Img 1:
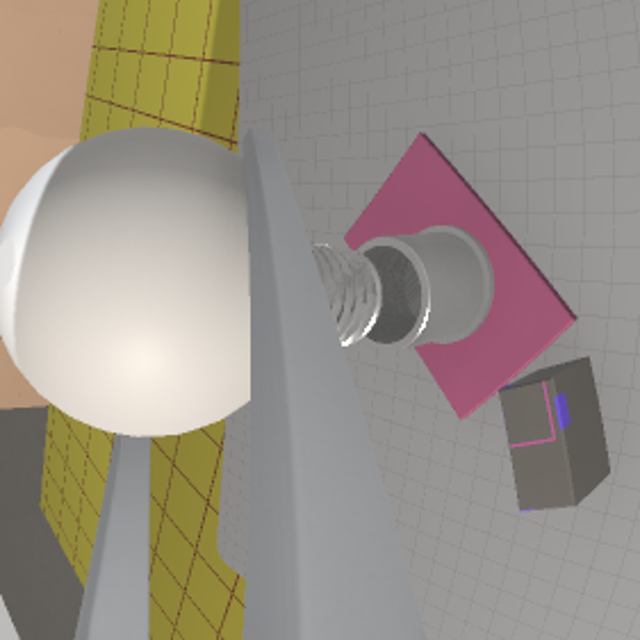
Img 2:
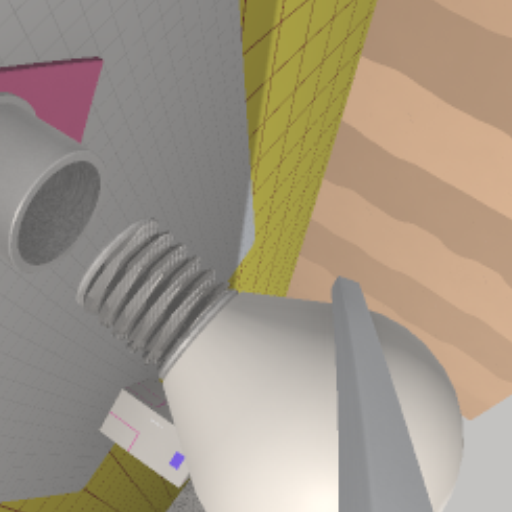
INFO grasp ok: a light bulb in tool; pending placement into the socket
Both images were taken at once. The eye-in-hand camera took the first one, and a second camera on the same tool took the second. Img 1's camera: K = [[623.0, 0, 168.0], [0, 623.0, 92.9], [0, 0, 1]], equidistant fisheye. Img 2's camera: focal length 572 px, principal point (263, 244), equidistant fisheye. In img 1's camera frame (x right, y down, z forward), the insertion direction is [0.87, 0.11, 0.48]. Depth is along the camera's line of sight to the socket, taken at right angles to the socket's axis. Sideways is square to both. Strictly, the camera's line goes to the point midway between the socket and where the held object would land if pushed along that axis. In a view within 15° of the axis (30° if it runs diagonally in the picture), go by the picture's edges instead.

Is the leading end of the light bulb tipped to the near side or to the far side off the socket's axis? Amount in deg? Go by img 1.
Far side, 9 degrees
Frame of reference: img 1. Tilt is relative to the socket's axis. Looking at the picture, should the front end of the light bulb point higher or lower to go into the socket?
higher
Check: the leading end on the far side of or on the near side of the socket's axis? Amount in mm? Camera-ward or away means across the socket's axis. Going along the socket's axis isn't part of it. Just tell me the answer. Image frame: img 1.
Near side, 1.6 mm
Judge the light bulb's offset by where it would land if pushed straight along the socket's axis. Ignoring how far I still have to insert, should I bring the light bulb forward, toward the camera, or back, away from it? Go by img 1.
I should bring it back.
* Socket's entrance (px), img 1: (382, 294)
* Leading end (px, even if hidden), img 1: (342, 297)
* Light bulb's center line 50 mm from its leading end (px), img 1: (189, 286)
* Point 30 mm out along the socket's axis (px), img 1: (301, 306)
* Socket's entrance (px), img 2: (61, 214)
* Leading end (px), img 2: (114, 259)
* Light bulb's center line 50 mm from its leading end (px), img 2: (289, 410)
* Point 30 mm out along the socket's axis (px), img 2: (162, 283)
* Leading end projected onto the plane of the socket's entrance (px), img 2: (59, 221)
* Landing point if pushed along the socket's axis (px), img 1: (386, 290)
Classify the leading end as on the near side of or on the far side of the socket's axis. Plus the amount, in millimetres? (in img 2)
Far side, 1.1 mm
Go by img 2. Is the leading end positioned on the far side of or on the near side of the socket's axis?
Far side
